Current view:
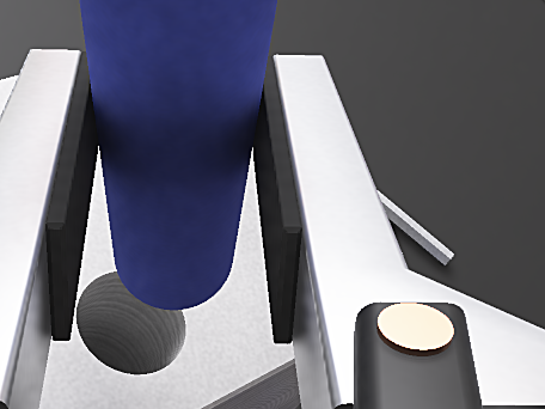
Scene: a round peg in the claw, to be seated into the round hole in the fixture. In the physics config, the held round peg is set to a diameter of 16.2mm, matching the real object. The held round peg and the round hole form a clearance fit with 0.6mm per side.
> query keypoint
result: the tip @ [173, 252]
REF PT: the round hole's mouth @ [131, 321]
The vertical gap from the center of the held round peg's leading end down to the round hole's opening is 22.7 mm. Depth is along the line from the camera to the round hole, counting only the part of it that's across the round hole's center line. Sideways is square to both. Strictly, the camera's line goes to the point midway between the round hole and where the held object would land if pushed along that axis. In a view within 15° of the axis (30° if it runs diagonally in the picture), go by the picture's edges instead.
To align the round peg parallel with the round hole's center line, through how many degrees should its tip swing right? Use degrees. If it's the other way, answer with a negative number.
-11
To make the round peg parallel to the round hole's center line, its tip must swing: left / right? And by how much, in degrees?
11° left
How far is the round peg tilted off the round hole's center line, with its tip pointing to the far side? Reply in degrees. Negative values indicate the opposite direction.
19
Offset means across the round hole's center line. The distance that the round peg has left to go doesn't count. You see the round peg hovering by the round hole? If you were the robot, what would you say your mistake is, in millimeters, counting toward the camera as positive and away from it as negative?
+1.2 mm
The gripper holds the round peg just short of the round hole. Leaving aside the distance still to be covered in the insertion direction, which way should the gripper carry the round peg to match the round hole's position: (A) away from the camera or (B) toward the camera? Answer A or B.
A
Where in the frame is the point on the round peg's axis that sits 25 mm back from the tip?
[175, 176]
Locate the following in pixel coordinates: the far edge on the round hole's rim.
[158, 281]
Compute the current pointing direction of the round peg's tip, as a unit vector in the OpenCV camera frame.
[-0.04, 0.39, 0.92]
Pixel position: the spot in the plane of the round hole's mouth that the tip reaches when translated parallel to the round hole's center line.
[125, 325]
